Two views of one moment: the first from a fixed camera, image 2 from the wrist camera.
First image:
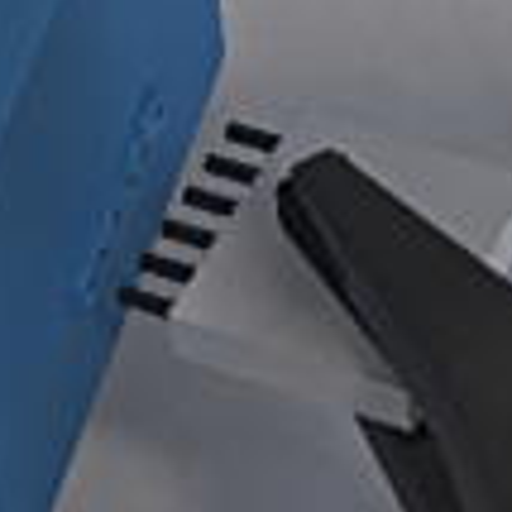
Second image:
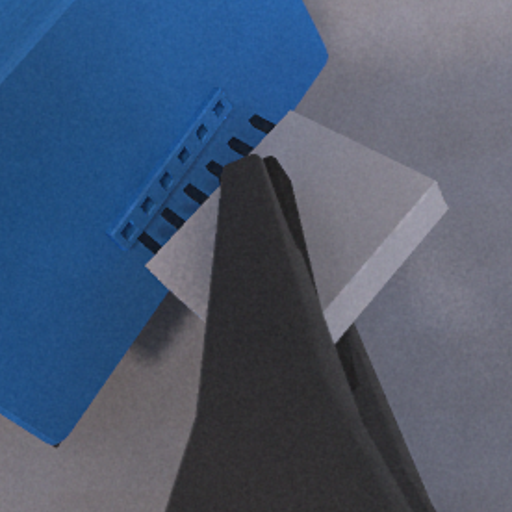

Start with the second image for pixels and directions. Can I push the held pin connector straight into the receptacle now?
No. Tilt the held pin connector's back end 10° toward the top of the picture and 5° further from the camera, pivoting on its leading end. Then slide it straight in.
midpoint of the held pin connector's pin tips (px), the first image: (174, 210)
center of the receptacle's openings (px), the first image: (126, 202)
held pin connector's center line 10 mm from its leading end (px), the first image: (259, 237)
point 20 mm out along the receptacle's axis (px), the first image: (307, 229)
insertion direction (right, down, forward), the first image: [-0.97, -0.18, 0.16]
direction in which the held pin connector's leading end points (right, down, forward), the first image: [-0.91, -0.33, 0.26]
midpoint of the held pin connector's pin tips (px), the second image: (199, 177)
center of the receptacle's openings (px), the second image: (176, 168)
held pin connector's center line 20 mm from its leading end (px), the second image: (283, 234)
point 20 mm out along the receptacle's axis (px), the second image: (271, 201)
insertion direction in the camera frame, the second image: [-0.70, -0.20, 0.69]
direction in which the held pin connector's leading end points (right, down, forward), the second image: [-0.57, -0.33, 0.75]
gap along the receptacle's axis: 5 mm
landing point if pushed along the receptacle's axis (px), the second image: (175, 168)
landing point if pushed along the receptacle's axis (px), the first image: (125, 203)
